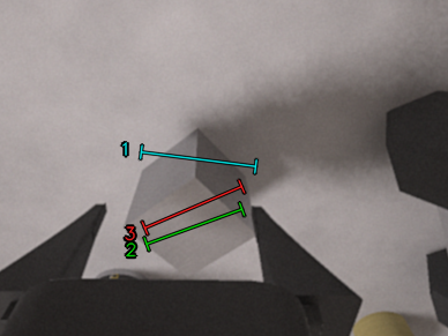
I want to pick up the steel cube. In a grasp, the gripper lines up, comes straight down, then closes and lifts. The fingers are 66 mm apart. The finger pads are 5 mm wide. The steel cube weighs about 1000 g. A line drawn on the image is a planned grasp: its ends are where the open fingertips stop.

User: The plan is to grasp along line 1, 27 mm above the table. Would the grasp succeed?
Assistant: No.
